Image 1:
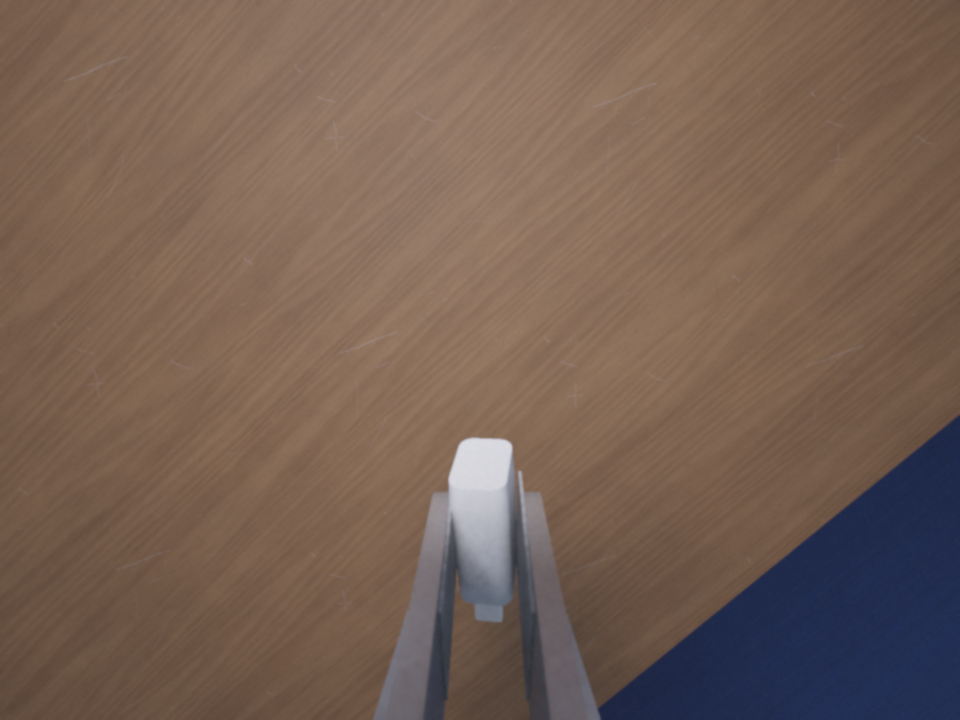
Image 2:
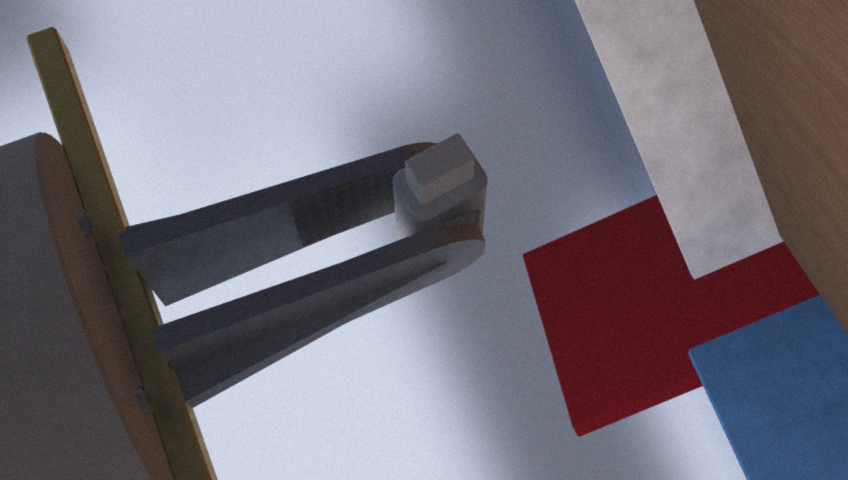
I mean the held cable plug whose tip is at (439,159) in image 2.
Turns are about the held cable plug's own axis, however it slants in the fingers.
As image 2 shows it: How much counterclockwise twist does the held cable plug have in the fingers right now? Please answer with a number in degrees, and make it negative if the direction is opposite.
8
